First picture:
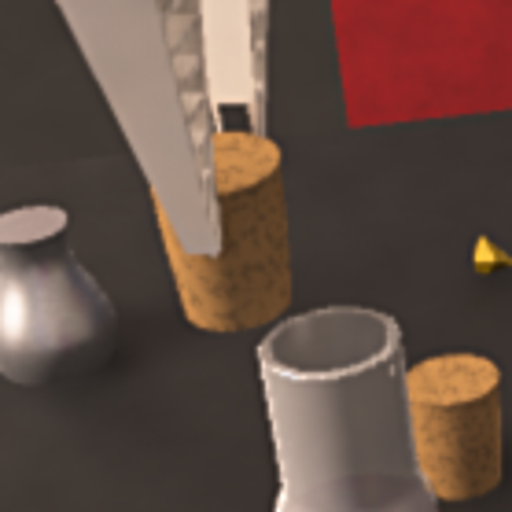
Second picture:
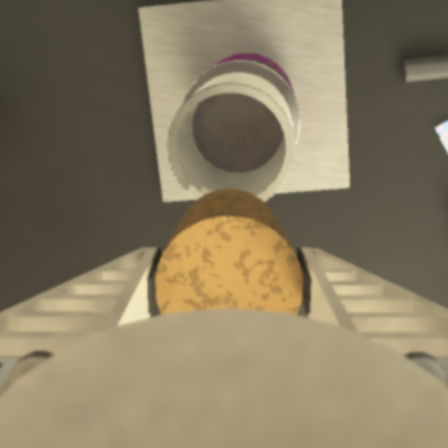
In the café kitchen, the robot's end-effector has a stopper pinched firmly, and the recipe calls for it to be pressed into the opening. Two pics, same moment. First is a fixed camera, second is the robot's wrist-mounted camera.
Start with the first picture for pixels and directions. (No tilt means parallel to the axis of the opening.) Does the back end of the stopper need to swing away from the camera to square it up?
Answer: Yes
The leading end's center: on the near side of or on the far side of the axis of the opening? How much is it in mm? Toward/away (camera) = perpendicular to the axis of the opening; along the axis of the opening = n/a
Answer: Far side, 7.7 mm
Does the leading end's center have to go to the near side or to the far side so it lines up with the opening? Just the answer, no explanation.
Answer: Near side
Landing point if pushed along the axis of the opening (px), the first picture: [245, 340]
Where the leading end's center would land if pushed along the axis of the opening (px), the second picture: [231, 224]
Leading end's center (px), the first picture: [238, 301]
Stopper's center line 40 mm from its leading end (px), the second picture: [229, 287]
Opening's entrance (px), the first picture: [329, 341]
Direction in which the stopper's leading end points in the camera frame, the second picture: [0.00, -0.27, 0.96]
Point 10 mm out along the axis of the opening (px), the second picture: [228, 155]
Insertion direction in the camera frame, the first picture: [0.10, 0.85, 0.52]
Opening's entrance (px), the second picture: [230, 148]
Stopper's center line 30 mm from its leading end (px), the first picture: [220, 199]
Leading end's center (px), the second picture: [229, 236]
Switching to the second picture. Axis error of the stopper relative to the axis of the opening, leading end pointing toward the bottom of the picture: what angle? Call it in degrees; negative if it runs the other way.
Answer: 1.4
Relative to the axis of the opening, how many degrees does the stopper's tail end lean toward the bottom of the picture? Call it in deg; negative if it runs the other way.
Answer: -1.4
